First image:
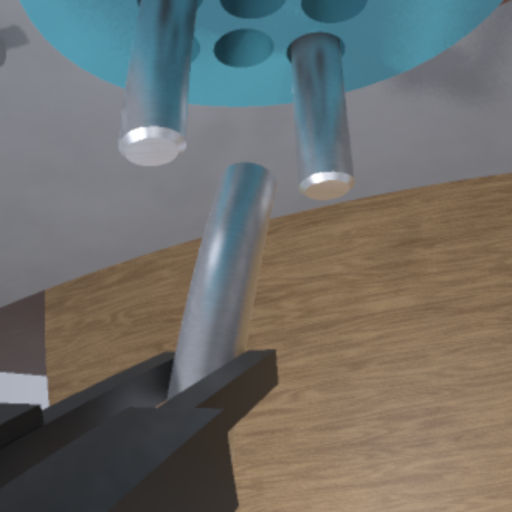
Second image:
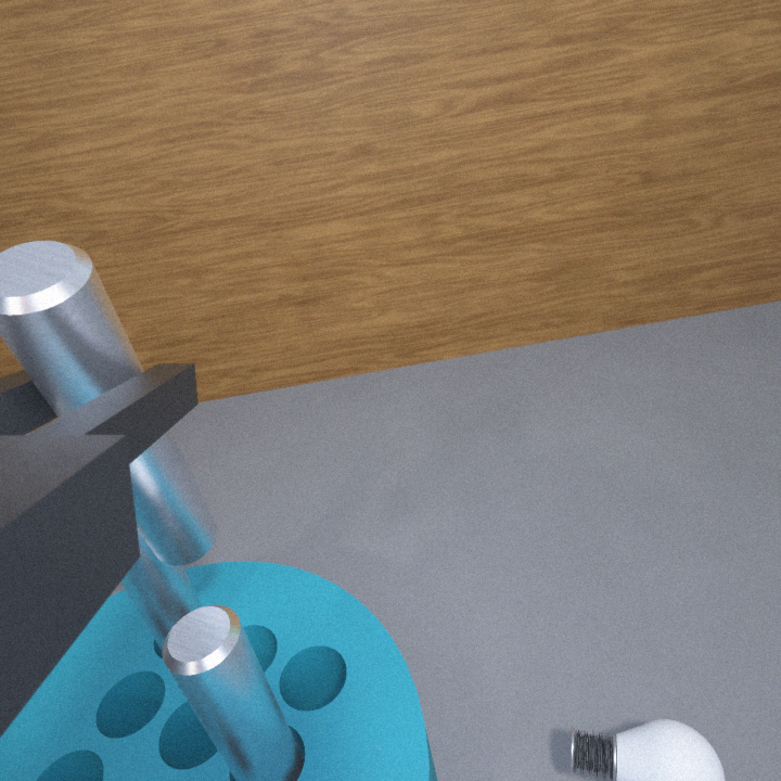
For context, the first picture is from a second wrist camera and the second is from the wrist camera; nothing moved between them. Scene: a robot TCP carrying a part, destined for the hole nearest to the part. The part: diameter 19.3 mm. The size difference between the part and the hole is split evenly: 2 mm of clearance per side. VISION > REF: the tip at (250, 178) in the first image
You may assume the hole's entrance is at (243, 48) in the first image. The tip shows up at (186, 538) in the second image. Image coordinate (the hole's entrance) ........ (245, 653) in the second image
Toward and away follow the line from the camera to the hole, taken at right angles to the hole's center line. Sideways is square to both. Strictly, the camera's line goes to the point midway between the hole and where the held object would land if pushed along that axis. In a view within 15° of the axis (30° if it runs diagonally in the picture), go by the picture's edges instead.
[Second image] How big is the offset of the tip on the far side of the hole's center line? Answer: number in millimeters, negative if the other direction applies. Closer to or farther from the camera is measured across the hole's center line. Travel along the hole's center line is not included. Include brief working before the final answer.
The second image: tip at (186, 538), hole at (245, 653)
The first image: tip at (250, 178), hole at (243, 48)
Let g be the gap along the axis, d the offset away from the second image's camera, and s the offset to the right in the second image
s ≈ -1.0 mm
In the second image it looks 38.3 mm out along the axis: 0.63 g + 0.77 d = 38.3
In the first image it looks 2.1 mm across the axis (right is positive): 0.77 d - 0.63 s = 2.1
Solving: g = 58.5 mm, d = 1.9 mm
So: 1.9
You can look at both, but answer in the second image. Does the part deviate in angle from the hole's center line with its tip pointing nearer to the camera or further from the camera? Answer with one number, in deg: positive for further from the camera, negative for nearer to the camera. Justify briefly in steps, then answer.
If it were straight, the part would be seen about 50° from end-on
It's seen about 31° from end-on
Its rear end leans 50 - 31 = 19° nearer to the camera, so its tip points further from the camera
So: 19
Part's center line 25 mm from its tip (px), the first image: (234, 237)
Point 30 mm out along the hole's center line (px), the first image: (242, 109)
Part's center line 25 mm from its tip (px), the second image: (162, 497)
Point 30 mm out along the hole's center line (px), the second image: (219, 599)
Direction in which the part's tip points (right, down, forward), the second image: [-0.01, 0.64, 0.77]
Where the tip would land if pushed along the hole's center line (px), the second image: (241, 651)
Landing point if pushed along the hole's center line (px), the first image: (249, 49)
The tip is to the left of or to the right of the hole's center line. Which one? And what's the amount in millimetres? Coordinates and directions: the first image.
2.1 mm right
